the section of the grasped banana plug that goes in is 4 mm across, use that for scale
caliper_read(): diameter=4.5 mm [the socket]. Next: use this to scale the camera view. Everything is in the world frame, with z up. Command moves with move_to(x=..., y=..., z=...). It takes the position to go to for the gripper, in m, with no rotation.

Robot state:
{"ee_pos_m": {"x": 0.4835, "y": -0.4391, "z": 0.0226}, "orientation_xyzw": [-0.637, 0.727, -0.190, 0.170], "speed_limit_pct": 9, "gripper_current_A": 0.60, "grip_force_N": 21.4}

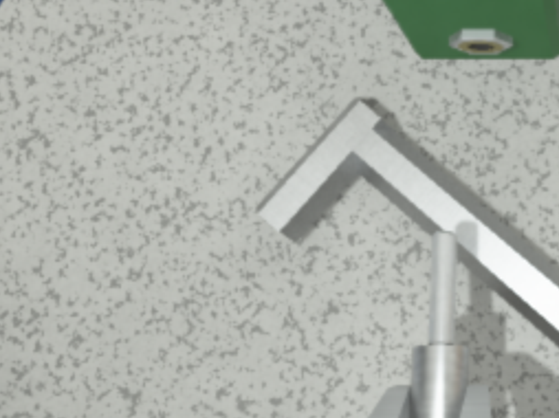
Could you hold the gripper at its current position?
move_to(x=0.4835, y=-0.4391, z=0.0226)
